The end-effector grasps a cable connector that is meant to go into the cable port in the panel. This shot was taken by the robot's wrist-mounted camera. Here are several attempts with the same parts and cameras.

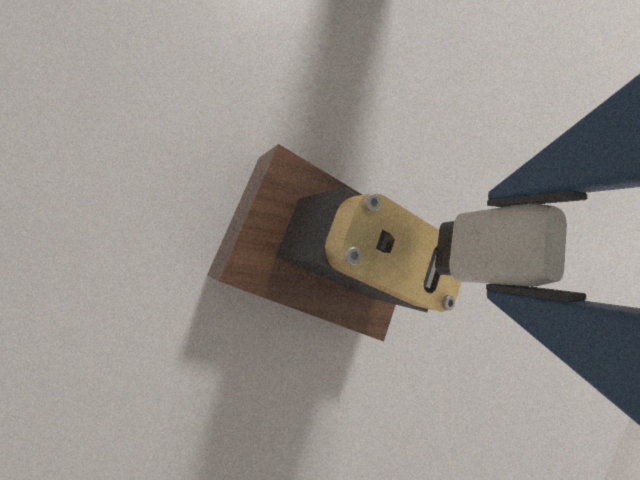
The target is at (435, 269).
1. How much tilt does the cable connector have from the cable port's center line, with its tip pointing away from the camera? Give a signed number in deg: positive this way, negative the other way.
-1

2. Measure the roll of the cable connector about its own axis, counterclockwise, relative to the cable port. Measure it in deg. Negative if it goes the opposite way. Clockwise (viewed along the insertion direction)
10

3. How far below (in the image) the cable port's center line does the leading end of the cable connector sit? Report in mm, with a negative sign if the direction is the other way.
-8.9

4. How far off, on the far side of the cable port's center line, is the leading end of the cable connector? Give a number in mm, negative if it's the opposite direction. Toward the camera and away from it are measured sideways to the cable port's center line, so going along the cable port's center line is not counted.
-9.0

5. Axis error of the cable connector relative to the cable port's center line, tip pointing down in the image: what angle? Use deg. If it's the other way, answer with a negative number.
3
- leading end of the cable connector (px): (443, 248)
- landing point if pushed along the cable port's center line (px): (421, 247)
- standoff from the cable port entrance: 12.1 mm

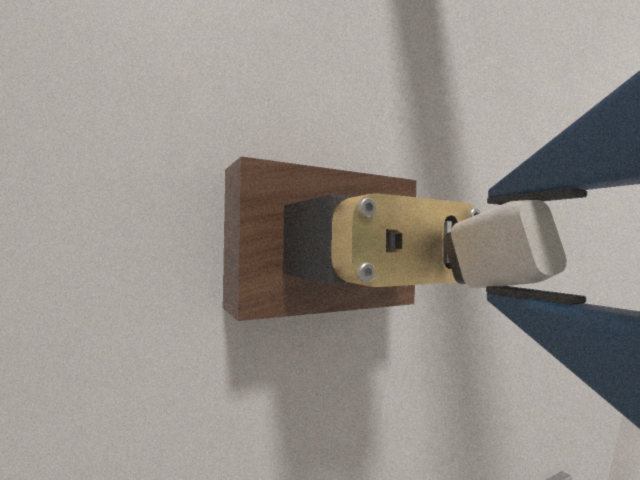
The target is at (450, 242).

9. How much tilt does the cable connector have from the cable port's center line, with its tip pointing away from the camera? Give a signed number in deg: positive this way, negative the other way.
15

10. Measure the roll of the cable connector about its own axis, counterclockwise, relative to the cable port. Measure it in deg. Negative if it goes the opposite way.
9

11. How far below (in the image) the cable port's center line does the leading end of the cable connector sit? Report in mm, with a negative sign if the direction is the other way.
6.3

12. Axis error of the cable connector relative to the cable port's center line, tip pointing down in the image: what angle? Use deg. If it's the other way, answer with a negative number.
11
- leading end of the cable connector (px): (456, 257)
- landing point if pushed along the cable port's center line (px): (450, 257)
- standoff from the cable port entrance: 3.0 mm

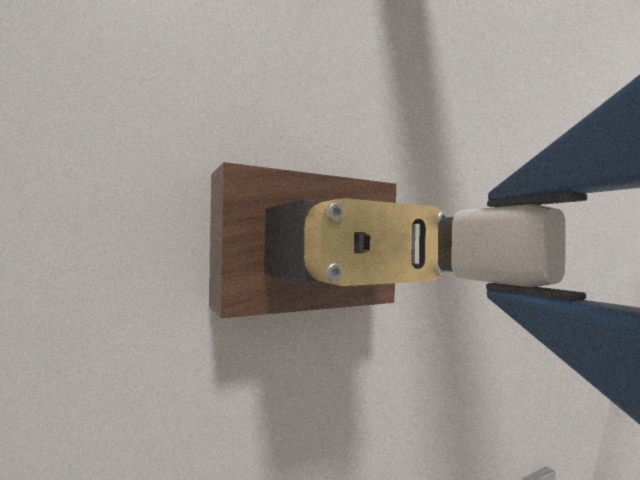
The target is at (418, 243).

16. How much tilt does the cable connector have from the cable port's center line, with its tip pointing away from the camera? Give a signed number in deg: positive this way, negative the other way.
0

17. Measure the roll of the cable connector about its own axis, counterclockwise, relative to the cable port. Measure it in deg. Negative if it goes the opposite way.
0

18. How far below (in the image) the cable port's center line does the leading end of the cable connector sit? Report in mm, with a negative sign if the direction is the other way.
0.0

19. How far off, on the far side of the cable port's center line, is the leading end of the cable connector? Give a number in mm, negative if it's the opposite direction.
0.0

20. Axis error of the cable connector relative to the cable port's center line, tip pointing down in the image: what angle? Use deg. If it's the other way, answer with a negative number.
0
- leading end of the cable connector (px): (444, 244)
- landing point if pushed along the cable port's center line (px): (418, 243)
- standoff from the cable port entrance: 14.2 mm

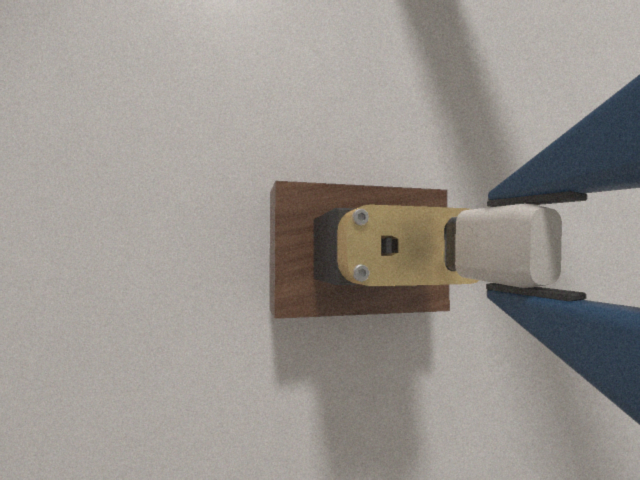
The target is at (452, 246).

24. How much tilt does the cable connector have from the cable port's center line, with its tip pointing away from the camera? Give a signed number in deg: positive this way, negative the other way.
-2

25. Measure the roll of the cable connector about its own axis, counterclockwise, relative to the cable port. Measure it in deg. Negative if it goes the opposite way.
0

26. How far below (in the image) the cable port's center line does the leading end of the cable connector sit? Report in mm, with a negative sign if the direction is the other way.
-1.1

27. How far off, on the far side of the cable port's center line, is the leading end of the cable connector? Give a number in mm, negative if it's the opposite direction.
-6.4

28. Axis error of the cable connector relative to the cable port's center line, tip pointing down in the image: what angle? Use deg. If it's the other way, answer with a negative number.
-4
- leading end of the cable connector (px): (454, 243)
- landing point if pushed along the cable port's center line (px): (439, 244)
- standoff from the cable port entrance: 10.1 mm

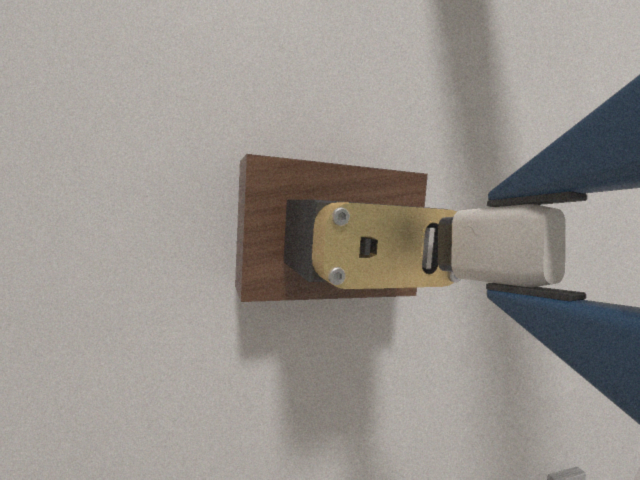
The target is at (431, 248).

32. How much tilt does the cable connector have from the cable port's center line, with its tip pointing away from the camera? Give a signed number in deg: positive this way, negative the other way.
-7

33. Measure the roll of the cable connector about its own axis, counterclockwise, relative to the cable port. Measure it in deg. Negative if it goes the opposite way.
0

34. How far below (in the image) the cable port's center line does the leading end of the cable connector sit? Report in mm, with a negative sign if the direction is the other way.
-2.8

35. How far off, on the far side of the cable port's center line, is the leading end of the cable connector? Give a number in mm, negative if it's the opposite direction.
-1.0

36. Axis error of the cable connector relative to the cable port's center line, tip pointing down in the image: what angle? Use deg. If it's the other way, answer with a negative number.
8
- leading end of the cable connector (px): (444, 244)
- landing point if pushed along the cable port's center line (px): (431, 241)
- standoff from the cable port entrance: 8.2 mm
